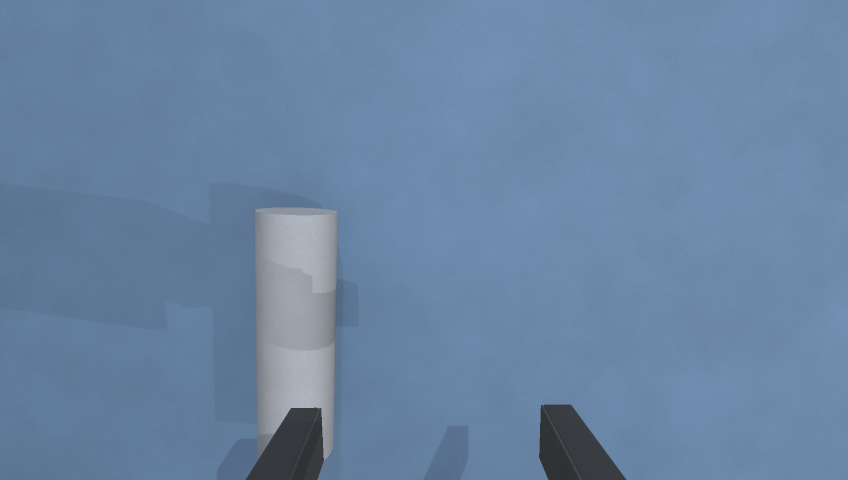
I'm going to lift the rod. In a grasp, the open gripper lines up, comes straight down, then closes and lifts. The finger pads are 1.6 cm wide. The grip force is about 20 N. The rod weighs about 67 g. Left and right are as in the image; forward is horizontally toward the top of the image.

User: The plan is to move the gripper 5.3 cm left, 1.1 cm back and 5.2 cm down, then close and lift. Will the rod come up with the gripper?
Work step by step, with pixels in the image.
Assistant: Open fingertips: [219, 385] and [373, 383]
Their height above the table: 1.9 cm
Way in: clear.
The fingers overlap it by 1.2 cm from their tips.
Width at the pads: 3.0 cm
Once gripped, the pads press on it about 15° from head-on.
Weight: about 67 g
Center of mass: [296, 334], 2.0 cm horizontally from the middle of where it's gripped
The pads can hold that.
Answer: Yes.
